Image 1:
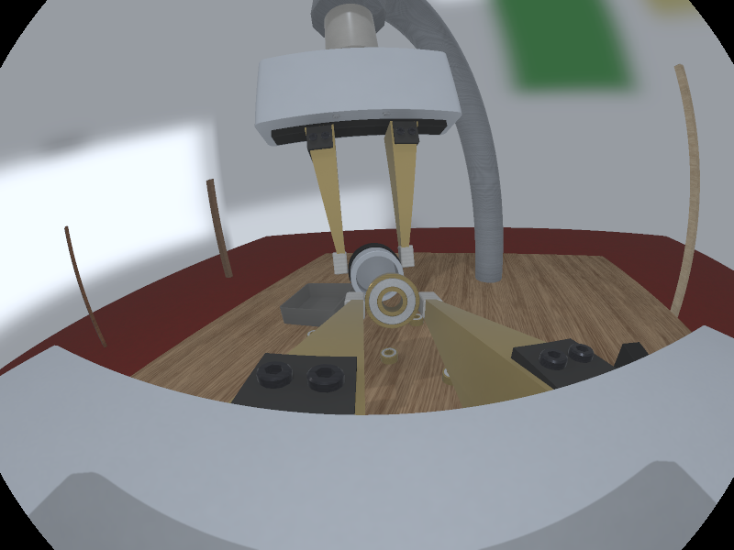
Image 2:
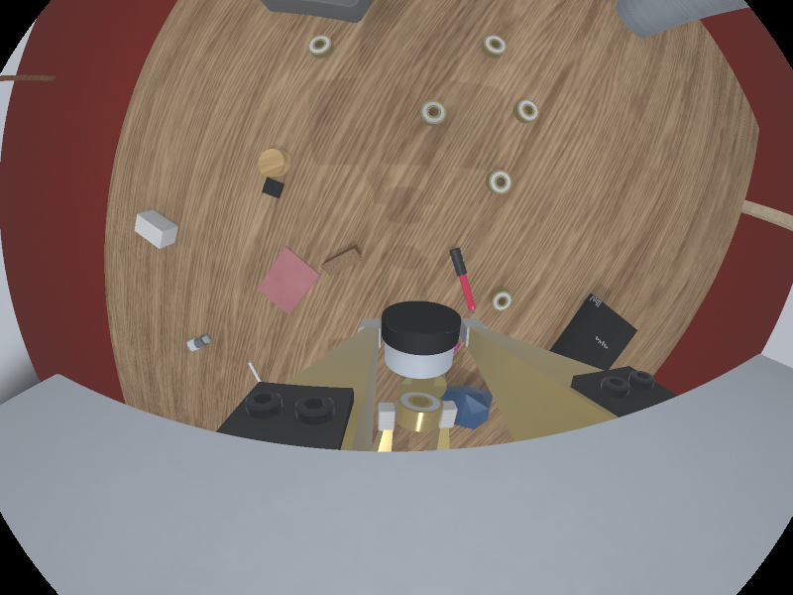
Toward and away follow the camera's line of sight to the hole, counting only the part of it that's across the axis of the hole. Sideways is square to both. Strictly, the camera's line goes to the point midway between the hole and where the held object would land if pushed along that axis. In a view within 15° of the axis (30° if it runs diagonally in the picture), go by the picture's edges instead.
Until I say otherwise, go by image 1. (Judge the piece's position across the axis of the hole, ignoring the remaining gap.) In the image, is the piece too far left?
No
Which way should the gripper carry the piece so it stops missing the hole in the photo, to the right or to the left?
It should carry it to the left.
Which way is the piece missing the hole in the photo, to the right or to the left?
It's missing it to the right.
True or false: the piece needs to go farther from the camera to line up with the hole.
False
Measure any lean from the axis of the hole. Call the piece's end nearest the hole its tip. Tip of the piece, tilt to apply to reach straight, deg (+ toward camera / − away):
13.8°
